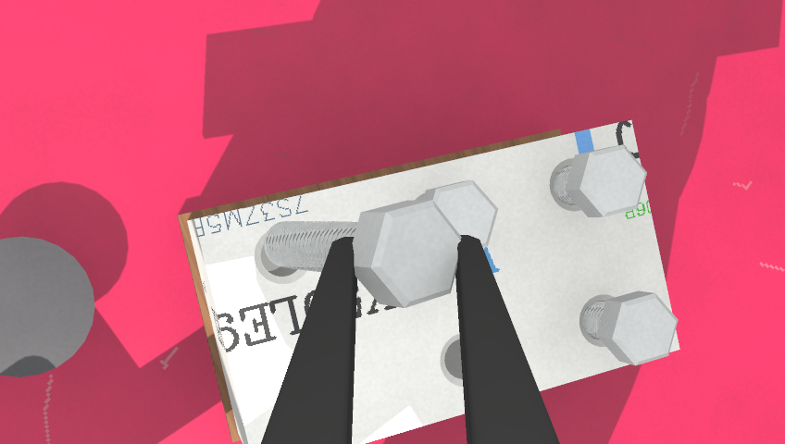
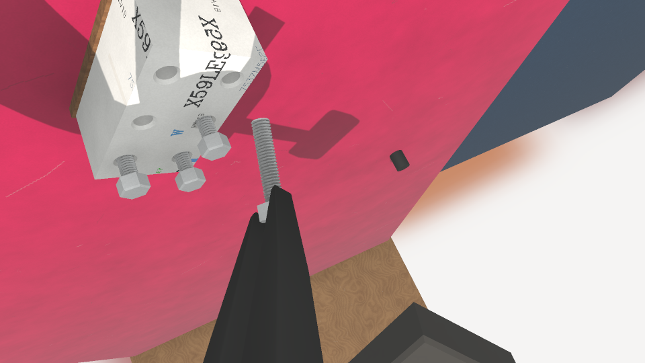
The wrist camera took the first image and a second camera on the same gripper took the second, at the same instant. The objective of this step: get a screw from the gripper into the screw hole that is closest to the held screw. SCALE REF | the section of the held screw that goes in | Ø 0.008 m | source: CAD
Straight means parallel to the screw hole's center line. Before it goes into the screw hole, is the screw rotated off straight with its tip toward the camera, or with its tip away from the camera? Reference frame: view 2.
It's rotated with its tip toward the camera.
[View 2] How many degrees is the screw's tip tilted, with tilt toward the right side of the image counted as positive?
13.6°
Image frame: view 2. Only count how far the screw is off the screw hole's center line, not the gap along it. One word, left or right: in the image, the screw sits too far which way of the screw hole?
right
